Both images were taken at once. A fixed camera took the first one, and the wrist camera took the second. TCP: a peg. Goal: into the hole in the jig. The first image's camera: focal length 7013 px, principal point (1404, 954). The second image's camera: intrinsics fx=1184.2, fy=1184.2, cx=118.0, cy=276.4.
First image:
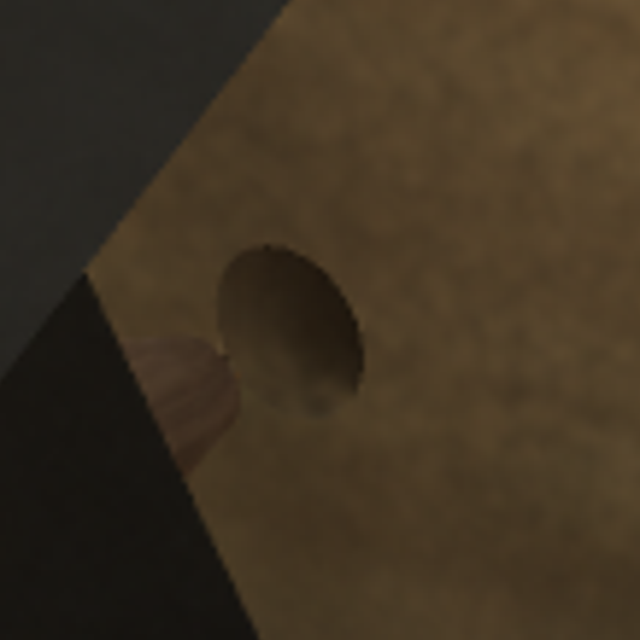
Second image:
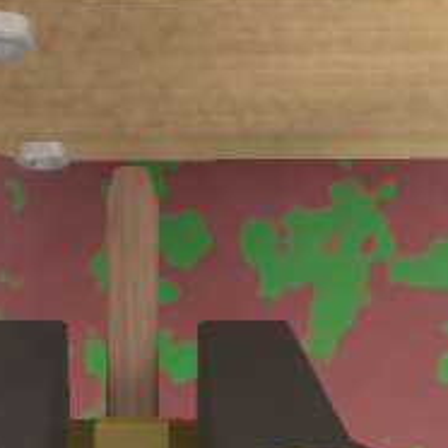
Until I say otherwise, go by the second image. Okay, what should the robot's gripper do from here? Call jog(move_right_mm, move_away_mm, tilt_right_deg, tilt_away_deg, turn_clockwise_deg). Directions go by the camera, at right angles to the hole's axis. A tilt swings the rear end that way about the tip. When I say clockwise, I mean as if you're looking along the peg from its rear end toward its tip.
jog(0.0, -0.1, 0, 0, 0)
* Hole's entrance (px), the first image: (289, 333)
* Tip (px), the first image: (197, 384)
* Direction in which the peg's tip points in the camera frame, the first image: [0.51, -0.41, 0.76]
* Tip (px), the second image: (131, 169)
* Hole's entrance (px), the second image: (131, 123)
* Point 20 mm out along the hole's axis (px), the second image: (131, 337)
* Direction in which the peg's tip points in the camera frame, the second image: [0.00, -0.99, 0.13]
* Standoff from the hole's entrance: 4 mm
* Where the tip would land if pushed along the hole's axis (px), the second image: (131, 123)
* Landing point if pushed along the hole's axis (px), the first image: (290, 335)
